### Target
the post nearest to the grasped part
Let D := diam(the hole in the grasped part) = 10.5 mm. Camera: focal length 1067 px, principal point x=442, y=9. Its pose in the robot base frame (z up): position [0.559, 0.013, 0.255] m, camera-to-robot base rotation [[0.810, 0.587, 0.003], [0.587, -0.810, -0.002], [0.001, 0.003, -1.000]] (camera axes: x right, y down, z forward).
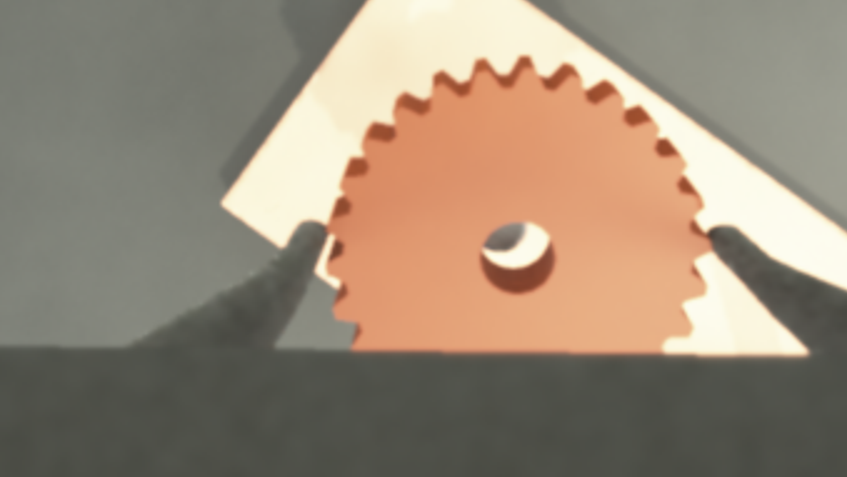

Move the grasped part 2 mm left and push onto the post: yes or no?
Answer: No. Swing the grasped part's tail end 8° toward the top of the picture, pivoting on its leading end. Then make that move, and push it straight on.

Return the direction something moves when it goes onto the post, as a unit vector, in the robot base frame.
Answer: [0.00, 0.00, -1.00]

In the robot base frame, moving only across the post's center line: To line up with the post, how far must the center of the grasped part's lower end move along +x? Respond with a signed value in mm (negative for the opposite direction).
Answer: -2

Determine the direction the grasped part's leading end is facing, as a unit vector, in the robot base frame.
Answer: [-0.07, 0.11, -0.99]

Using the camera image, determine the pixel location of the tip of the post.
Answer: x=500, y=226

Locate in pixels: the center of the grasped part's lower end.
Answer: x=513, y=232

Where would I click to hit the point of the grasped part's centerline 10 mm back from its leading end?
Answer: x=517, y=257

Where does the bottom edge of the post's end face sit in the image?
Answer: x=500, y=249

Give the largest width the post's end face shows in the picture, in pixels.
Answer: 47 px

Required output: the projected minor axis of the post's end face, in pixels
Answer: 47 px

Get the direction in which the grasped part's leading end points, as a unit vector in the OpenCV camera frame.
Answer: [0.01, -0.14, 0.99]

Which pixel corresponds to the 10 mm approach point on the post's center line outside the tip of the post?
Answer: x=504, y=240

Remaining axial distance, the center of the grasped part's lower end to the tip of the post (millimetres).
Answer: Hard to tell when looking along the axis: probably 0 to 10 mm. A look from the side would help.

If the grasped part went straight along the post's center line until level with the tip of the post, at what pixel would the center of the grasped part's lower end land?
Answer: x=511, y=227

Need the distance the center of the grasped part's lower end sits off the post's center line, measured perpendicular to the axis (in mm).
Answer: 2 mm
